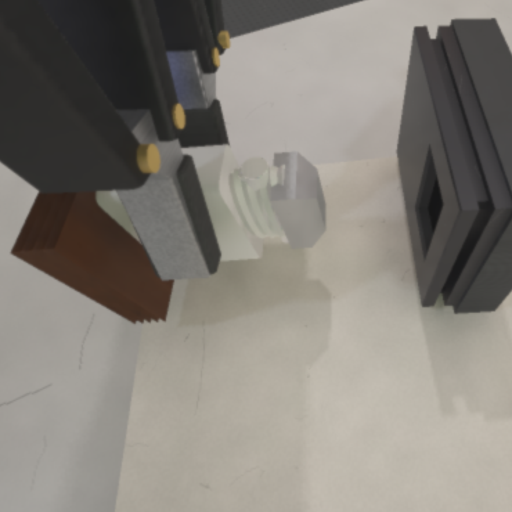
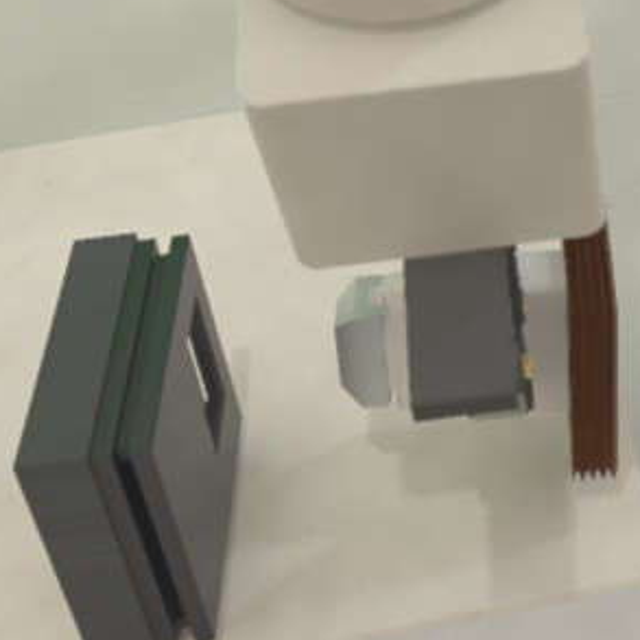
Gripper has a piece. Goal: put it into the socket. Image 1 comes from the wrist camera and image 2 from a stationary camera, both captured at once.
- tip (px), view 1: (321, 200)
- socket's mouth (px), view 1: (426, 206)
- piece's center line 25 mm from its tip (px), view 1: (230, 208)
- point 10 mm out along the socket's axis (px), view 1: (392, 207)
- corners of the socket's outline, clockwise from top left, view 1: (429, 148), (442, 203), (424, 257), (415, 208)
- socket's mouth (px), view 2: (206, 374)
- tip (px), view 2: (338, 343)
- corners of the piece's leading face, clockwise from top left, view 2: (336, 300), (343, 357), (340, 385), (333, 328)
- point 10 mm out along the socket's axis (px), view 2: (252, 368)
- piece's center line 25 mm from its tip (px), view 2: (454, 337)
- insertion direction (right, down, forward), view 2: [-0.99, 0.12, -0.04]
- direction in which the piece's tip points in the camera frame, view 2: [-1.00, 0.04, -0.08]
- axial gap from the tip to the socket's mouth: 30 mm
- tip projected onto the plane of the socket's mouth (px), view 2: (202, 360)
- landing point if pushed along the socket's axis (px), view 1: (429, 196)
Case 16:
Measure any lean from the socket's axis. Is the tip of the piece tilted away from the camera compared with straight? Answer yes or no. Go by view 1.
no
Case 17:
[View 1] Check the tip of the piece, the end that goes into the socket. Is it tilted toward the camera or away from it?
Toward the camera
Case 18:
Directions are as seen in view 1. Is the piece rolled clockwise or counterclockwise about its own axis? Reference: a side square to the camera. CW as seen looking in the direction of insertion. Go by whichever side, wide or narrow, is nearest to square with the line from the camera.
counterclockwise
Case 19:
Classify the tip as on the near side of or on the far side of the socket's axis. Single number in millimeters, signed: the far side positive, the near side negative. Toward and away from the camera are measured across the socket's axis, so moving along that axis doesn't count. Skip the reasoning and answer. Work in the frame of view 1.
-3
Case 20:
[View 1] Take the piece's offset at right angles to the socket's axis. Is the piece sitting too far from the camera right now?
No
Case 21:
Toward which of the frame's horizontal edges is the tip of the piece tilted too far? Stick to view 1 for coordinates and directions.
Toward the top edge
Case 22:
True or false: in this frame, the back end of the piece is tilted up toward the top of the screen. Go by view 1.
False
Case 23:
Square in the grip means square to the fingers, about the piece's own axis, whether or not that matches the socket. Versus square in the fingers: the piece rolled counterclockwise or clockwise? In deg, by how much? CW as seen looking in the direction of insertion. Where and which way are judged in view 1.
19 degrees clockwise
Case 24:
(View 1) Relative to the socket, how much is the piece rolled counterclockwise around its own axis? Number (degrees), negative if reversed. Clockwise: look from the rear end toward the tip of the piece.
-1
